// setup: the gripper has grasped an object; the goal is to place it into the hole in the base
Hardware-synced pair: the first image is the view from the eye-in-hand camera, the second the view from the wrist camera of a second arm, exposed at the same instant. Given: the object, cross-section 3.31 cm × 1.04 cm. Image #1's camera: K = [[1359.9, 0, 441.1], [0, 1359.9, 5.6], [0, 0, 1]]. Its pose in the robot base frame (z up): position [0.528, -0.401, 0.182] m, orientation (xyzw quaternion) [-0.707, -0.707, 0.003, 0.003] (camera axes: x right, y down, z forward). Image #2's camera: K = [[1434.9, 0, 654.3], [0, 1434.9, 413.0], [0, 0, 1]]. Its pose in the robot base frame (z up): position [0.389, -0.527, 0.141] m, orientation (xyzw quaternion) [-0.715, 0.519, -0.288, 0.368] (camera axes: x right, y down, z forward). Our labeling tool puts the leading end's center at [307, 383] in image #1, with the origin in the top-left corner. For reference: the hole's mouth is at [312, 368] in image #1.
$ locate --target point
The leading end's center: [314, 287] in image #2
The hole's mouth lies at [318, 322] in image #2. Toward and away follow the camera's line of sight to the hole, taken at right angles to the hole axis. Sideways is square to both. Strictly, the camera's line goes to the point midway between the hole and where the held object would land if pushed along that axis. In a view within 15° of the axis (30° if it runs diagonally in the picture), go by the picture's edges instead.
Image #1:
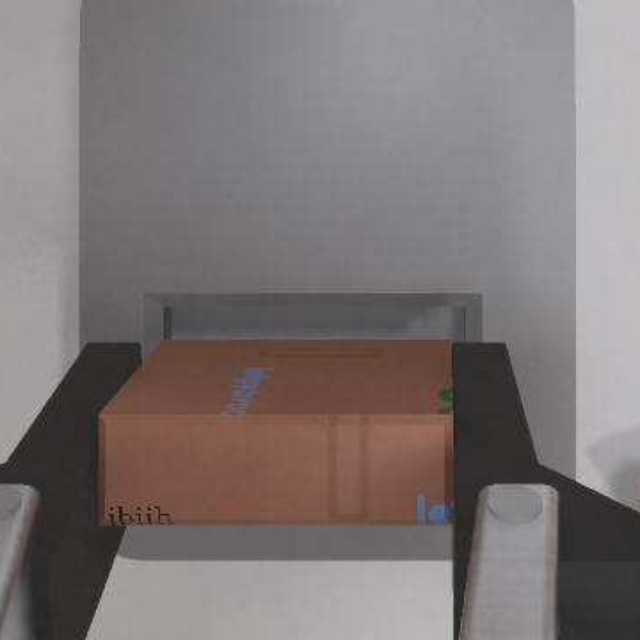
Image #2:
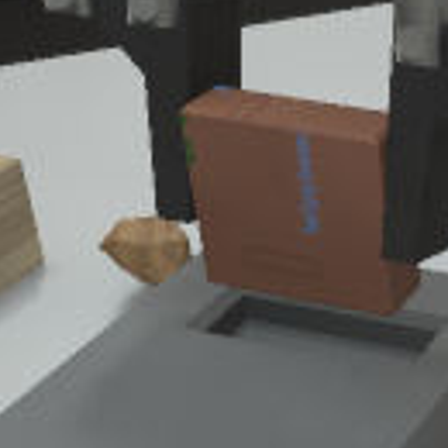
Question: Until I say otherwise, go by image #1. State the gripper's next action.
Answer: It's lined up and straight, so guide it straight in.
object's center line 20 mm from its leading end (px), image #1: [288, 436]
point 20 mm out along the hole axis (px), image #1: [295, 417]
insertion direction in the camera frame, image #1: [0.00, 0.01, 1.00]
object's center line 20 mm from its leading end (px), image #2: [301, 175]
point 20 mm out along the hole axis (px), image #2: [306, 214]
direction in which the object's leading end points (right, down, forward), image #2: [-0.03, 0.83, 0.56]
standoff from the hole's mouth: 6.6 mm
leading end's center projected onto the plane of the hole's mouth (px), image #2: [318, 322]
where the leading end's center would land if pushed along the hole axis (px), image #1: [312, 368]
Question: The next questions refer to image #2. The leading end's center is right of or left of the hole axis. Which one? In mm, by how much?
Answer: 0.0 mm
